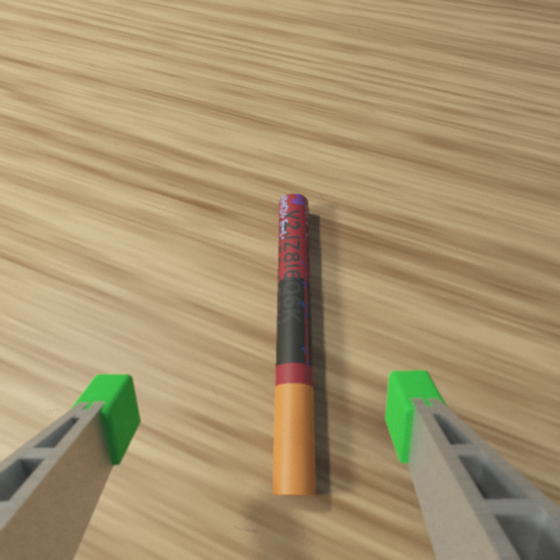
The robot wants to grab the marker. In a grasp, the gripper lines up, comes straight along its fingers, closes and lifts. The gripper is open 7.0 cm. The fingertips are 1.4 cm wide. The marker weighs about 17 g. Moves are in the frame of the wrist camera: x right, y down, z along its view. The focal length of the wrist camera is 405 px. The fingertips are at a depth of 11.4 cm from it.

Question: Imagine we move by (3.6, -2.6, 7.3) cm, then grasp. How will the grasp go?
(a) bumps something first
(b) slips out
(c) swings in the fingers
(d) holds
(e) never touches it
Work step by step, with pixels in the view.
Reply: Open fingertips: (270, 297) and (423, 294)
Their height above the table: 1.3 cm
Way in: clear.
The fingers overlap it by 1.3 cm from their tips.
Width at the pads: 1.6 cm
Once gripped, the pads press on it about 20° from head-on.
Weight: about 17 g
Center of mass: (294, 323)
The pads can hold that.
Answer: d

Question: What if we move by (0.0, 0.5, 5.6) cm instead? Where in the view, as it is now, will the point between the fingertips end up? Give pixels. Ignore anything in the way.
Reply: (267, 371)

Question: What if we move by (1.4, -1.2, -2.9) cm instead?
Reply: (322, 379)

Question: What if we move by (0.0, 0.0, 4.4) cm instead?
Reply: (266, 364)

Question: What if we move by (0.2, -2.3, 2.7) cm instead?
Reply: (270, 308)
